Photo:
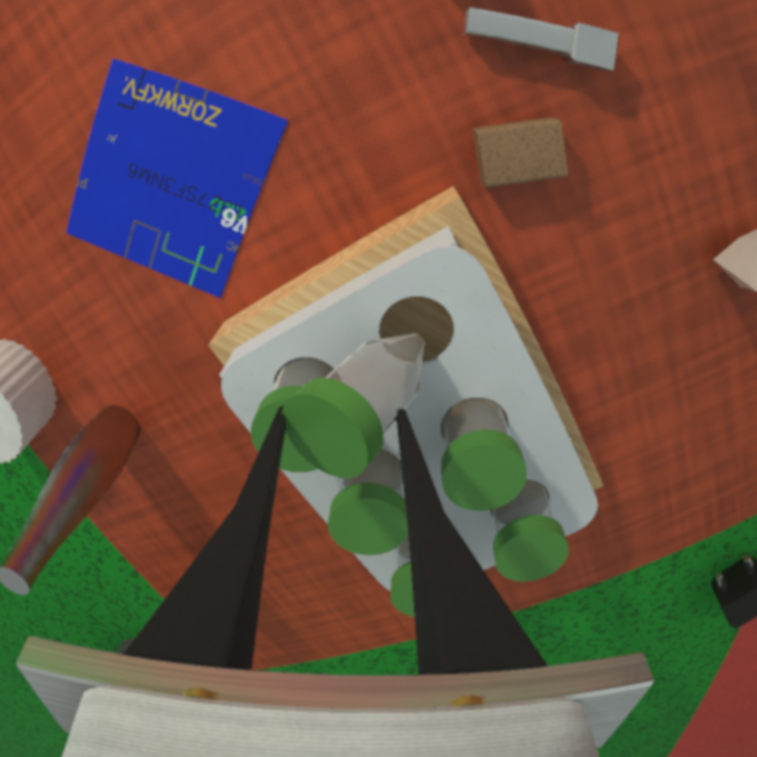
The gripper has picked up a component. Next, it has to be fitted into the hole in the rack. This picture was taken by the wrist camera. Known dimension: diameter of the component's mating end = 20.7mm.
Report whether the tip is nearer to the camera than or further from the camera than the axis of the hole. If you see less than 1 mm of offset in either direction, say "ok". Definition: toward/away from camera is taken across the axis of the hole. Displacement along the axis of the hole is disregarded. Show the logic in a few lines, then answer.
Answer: Tip at (416, 341), hole at (416, 331)
Gap along the axis ≈ 1.4 mm
Pushed straight in, it lands at (416, 339)
Its miss has a component of 7.6 px further from the camera
Scale that way ≈ 3.05 px/mm
Offset = 7.6 / 3.05 = 2.5 mm
Answer: further
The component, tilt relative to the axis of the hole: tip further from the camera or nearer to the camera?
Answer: nearer
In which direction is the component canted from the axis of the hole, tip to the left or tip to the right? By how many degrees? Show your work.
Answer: Tip at (416, 341)
30 mm back along its center line: (363, 396)
If it were straight, that would be at (420, 392)
The difference has a component of 57.5 px to the left
At about 3.93 px/mm, that's 57.5 / 3.93 = 14.6 mm
Its tail end leans asin(14.6 / 30) = 29° that way, so its tip points to the right
Answer: right, 29 degrees
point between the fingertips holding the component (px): (342, 413)
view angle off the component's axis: 41 degrees
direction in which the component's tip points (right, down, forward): [0.55, -0.49, 0.68]
